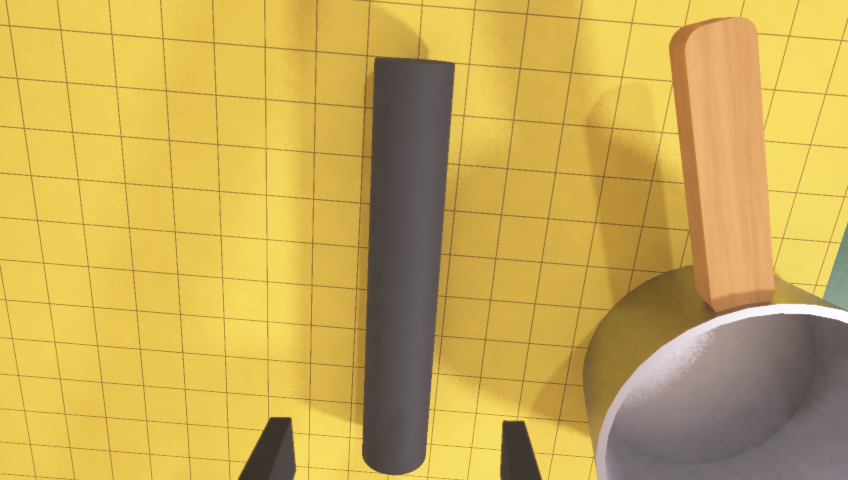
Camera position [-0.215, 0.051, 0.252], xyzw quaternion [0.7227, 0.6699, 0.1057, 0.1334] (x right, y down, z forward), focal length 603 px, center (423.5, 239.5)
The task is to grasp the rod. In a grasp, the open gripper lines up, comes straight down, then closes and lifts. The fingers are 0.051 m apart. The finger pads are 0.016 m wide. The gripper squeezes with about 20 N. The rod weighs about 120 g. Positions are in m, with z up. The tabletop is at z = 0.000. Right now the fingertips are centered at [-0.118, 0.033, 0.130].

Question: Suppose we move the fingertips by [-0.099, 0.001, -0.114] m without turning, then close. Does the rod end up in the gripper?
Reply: No.

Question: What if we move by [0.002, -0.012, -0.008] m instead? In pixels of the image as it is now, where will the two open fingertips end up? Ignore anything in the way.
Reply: [255, 433] and [451, 436]

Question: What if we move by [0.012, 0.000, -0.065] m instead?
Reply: [341, 352] and [484, 354]
